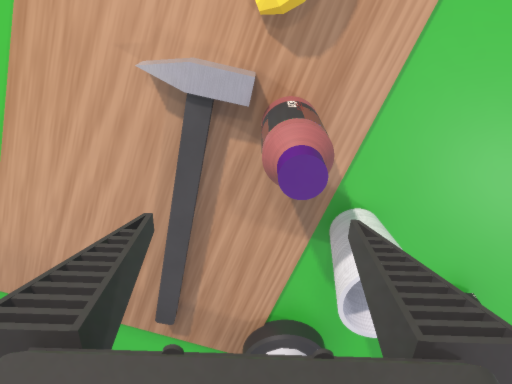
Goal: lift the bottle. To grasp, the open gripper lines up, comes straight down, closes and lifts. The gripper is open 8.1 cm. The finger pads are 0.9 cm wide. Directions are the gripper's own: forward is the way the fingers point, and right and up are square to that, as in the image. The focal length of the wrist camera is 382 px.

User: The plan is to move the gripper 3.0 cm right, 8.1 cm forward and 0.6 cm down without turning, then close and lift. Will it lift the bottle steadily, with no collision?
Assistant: Yes.

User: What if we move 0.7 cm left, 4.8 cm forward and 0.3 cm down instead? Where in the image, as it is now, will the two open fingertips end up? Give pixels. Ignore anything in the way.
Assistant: [162, 179] and [315, 184]

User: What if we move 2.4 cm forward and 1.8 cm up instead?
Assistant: [163, 159] and [343, 166]
